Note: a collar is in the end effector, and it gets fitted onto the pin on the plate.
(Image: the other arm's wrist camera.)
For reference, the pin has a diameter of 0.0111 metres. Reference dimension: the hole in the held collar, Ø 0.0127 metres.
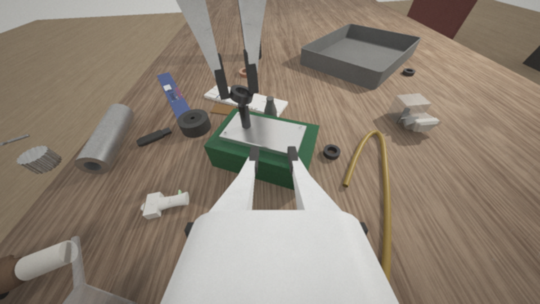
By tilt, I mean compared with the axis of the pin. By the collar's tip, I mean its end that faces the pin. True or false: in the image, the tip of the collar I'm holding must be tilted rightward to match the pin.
True
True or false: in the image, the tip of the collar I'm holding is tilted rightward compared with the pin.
False
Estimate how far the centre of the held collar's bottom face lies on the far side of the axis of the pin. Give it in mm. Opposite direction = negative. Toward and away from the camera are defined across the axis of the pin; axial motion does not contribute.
-16.1
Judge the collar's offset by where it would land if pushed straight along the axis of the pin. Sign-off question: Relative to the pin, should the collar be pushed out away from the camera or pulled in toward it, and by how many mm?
Out away from the camera, 16.1 mm
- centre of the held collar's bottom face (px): [240, 98]
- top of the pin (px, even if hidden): [242, 102]
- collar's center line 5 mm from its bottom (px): [241, 93]
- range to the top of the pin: 20.6 cm
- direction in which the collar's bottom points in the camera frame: [-0.29, 0.69, 0.66]
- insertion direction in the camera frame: [0.03, 0.65, 0.76]
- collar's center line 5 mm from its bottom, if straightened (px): [239, 93]
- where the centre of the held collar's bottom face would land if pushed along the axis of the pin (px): [243, 111]
